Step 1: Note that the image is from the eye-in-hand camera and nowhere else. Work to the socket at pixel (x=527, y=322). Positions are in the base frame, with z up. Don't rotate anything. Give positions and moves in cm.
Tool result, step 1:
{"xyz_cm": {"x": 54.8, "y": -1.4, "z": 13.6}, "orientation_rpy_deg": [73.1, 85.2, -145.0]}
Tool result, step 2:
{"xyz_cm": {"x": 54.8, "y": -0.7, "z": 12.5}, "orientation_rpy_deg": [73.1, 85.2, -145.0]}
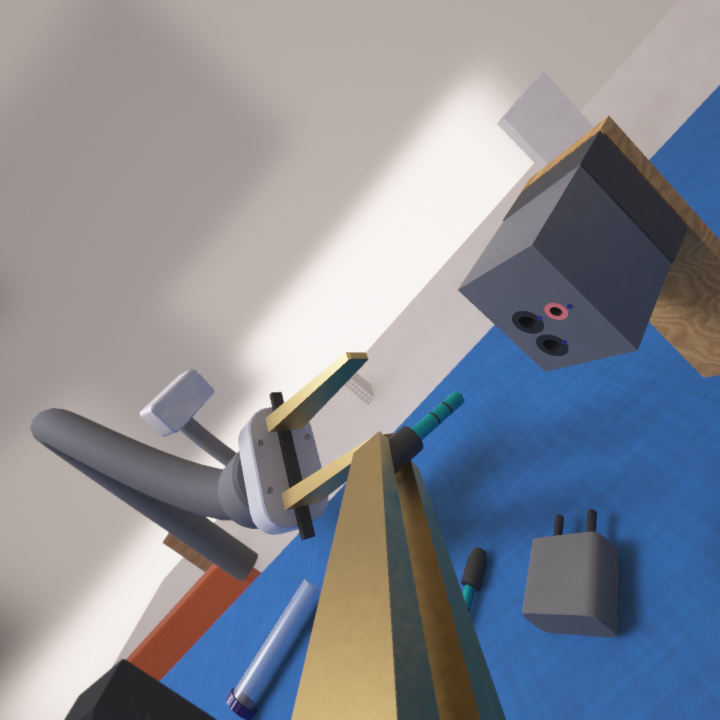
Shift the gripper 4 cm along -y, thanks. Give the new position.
{"x": 54.8, "y": -4.7, "z": 12.5}
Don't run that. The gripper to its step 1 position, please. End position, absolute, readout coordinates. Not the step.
{"x": 54.8, "y": -1.4, "z": 13.6}
